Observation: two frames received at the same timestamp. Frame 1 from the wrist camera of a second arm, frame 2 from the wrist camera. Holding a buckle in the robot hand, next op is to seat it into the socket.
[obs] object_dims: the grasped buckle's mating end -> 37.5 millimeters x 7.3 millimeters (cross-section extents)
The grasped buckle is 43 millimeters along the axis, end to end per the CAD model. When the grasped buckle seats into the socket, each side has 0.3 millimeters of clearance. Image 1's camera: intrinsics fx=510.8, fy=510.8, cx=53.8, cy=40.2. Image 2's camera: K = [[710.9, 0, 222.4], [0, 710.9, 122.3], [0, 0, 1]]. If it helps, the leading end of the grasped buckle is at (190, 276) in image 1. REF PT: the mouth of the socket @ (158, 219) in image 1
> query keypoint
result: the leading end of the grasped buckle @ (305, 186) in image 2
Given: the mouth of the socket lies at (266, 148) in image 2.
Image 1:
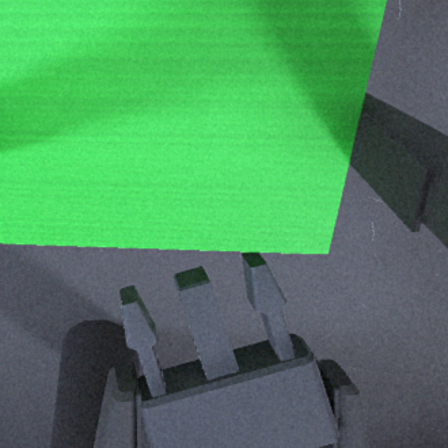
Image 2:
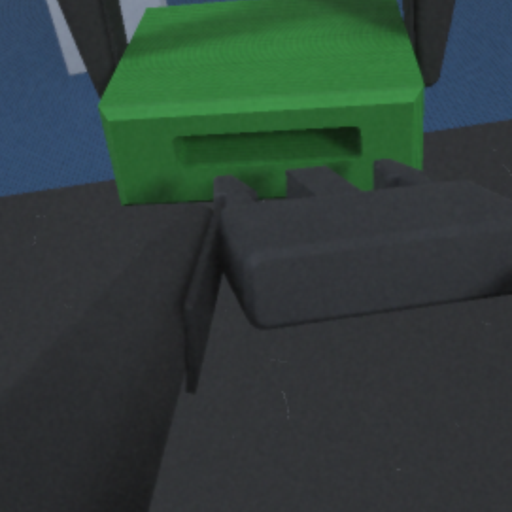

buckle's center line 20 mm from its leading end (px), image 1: (216, 357)
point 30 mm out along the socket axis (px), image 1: (152, 316)
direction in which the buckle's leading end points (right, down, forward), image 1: [-0.31, -0.95, -0.03]
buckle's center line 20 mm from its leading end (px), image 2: (344, 219)
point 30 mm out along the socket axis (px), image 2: (259, 244)
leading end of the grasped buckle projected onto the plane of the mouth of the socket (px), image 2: (304, 141)
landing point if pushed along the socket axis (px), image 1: (195, 224)
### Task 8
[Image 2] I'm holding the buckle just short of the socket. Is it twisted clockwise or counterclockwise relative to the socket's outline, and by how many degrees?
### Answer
Clockwise, 5 degrees.
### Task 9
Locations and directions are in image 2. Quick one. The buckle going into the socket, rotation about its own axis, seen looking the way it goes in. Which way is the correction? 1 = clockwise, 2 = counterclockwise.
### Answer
2
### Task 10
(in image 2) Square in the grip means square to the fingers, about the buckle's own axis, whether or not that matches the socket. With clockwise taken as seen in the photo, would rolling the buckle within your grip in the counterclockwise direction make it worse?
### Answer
Yes
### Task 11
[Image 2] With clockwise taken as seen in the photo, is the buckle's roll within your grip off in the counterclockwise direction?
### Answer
Yes
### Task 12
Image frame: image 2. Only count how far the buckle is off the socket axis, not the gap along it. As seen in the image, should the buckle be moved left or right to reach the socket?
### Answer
Left
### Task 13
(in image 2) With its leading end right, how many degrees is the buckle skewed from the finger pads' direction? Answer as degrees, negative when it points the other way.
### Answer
-17
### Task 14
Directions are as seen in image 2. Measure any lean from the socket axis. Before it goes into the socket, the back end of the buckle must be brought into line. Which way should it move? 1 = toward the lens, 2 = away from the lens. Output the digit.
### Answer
2
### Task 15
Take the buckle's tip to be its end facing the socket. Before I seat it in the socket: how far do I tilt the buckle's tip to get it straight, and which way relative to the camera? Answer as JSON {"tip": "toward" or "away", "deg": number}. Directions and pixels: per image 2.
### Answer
{"tip": "toward", "deg": 21}
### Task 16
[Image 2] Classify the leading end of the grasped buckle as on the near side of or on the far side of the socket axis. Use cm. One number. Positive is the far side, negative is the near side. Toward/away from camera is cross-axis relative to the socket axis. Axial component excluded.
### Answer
-0.18
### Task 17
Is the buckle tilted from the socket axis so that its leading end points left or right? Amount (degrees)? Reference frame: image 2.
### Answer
left, 16°
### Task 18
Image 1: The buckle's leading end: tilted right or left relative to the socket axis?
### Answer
left
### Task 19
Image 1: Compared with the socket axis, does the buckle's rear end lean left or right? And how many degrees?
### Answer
right, 22°
